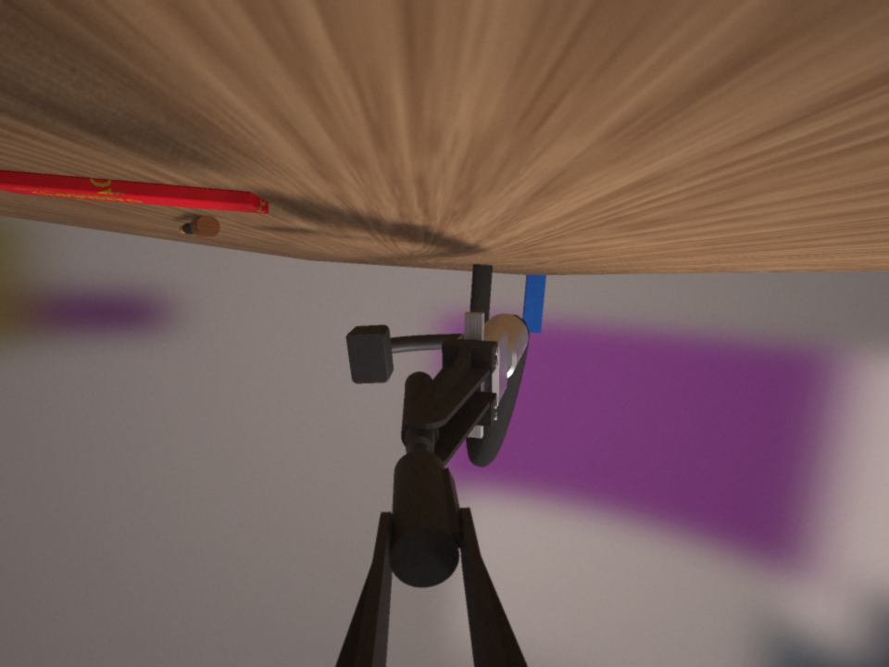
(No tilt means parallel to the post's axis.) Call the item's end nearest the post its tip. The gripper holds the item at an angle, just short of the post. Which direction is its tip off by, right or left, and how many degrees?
Left, 2 degrees

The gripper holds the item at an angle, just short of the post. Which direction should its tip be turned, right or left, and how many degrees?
Right, 2 degrees

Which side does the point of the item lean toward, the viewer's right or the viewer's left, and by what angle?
The viewer's left, 2°

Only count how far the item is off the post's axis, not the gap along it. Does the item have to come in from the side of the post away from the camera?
No

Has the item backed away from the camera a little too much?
No
